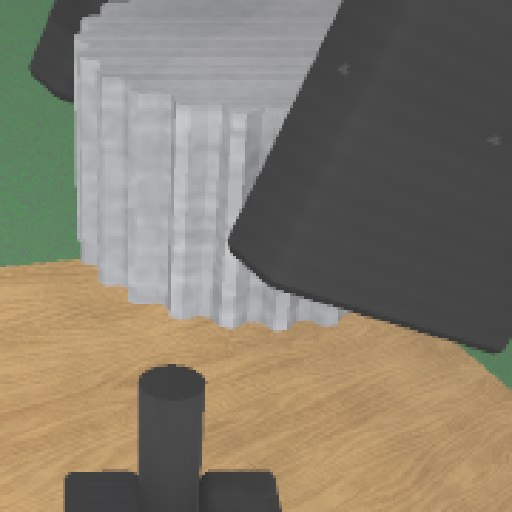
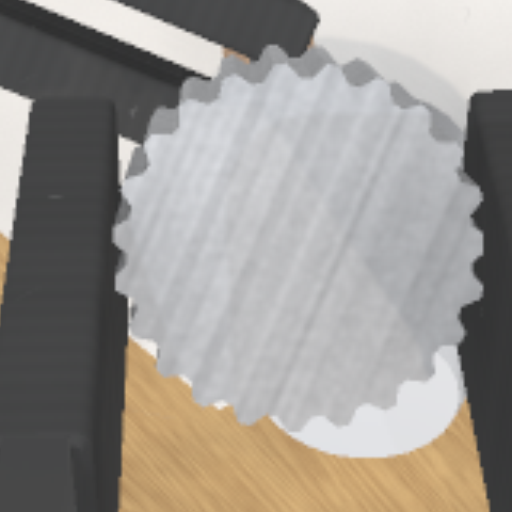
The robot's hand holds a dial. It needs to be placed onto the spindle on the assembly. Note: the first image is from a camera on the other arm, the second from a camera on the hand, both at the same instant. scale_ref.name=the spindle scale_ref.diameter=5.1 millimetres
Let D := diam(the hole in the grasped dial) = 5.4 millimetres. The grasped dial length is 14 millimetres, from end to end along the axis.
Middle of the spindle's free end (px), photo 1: (172, 382)
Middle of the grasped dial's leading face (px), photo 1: (255, 239)
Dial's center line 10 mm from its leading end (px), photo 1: (265, 102)
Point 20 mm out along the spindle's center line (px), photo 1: (180, 127)
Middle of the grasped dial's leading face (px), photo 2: (289, 211)
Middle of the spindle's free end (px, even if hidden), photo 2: (297, 117)
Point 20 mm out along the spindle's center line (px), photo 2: (313, 155)
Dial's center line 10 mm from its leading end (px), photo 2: (296, 238)
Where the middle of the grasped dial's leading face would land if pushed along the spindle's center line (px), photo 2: (282, 185)
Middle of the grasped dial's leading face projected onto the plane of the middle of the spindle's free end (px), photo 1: (245, 373)
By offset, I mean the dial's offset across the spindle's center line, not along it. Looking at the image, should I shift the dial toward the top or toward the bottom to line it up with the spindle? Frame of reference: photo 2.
Shift it toward the top of the image.
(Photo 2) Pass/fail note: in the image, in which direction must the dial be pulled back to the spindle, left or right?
Right
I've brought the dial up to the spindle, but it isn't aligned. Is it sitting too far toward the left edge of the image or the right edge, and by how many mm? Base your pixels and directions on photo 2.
The left edge, 1.2 mm
